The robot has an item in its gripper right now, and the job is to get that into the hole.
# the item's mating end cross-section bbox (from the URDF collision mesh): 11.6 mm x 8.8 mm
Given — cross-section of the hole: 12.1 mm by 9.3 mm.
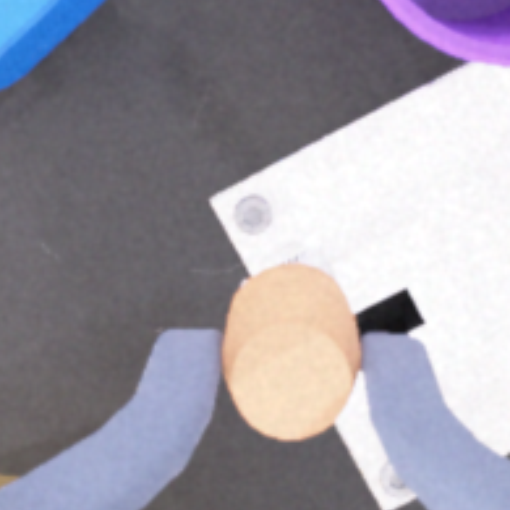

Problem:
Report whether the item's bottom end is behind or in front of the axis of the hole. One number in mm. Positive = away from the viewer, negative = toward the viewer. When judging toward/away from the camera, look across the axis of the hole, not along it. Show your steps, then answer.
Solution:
Tip at (291, 283), hole at (383, 322)
Gap along the axis ≈ 22.2 mm
Pushed straight in, it lands at (292, 241)
Its miss has a component of 91.2 px toward the viewer
Scale that way ≈ 6.22 px/mm
Offset = 91.2 / 6.22 = 14.7 mm
Answer: -14.7
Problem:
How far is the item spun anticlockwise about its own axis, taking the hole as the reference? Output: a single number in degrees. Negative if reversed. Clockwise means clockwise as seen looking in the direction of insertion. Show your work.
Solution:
Across its tip, its midline runs from (253, 303) to (330, 263)
Matched to the hole, that would run from (253, 303) to (330, 263)
So it's rolled about 0°
Answer: 0
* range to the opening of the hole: 16.3 cm
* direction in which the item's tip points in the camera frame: [0.02, -0.17, 0.99]
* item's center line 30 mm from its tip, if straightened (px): (289, 368)
